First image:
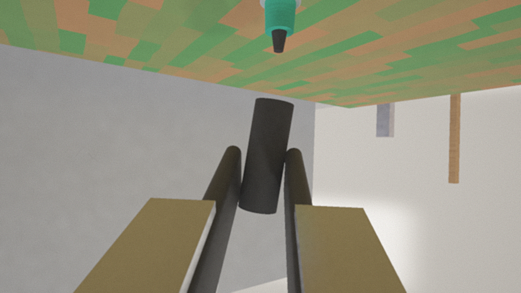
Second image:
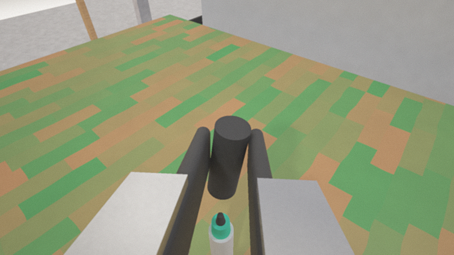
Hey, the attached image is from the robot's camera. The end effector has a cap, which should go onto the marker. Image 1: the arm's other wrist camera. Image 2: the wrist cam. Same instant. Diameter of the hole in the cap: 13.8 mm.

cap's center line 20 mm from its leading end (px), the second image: [226, 164]
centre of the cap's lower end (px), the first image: [274, 102]
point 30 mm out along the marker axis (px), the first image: [275, 126]
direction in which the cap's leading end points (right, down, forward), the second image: [-0.12, 0.75, 0.65]
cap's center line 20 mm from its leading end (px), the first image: [267, 148]
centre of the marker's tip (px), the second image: [220, 215]
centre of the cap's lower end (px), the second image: [221, 187]
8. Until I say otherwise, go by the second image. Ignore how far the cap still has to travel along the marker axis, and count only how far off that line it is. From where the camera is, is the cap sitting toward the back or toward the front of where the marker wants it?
back
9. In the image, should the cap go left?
Yes
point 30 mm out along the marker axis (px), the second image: [219, 186]
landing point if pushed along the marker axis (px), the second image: [222, 204]
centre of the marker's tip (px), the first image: [278, 51]
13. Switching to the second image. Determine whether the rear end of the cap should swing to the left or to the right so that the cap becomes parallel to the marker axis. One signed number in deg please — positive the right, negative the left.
-7.4
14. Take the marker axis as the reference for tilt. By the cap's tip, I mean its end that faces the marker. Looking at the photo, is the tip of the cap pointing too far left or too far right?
It's pointing too far left.
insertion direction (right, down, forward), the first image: [0.04, -1.00, 0.03]
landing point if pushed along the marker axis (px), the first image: [276, 57]
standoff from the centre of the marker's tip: 1.9 cm
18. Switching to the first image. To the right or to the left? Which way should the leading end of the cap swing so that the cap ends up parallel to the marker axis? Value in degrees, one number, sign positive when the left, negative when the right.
7.3
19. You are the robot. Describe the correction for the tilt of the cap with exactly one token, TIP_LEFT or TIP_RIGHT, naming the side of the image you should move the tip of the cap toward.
TIP_LEFT
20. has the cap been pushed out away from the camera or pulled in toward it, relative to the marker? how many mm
pushed out away from the camera, 7 mm
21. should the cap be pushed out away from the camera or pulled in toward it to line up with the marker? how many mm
pulled in toward the camera, 7 mm
